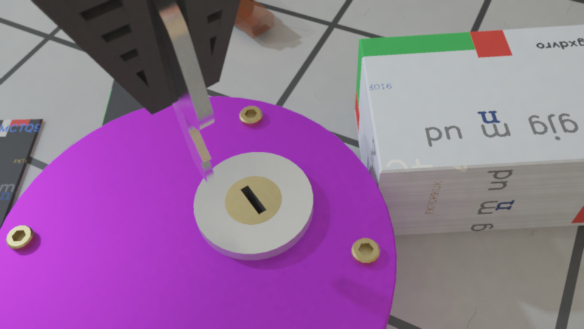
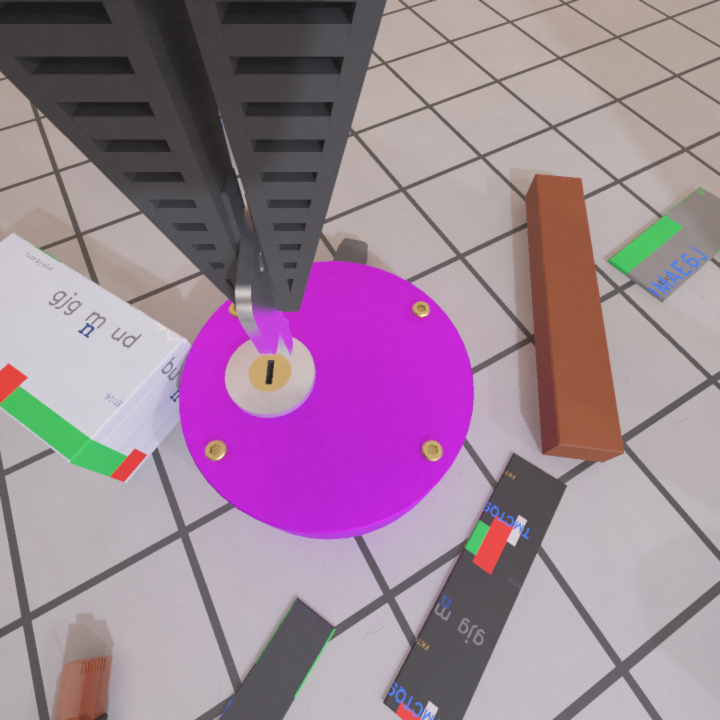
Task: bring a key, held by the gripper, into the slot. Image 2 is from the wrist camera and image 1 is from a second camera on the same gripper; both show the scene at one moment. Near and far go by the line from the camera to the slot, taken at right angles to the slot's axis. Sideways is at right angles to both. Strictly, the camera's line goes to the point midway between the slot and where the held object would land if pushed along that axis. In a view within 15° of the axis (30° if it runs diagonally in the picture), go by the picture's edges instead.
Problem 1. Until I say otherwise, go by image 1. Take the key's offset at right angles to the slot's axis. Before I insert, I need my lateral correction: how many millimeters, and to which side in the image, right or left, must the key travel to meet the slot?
9.1 mm, right
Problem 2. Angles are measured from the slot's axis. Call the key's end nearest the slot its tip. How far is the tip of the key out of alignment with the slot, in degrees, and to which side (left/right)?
1.9 degrees, right
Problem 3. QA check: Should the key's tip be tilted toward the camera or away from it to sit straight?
The tip should be tilted 6.0° away from the camera.
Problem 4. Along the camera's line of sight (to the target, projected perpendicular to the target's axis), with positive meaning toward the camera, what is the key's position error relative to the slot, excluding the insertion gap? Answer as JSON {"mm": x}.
{"mm": 3.2}
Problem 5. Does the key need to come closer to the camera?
No.
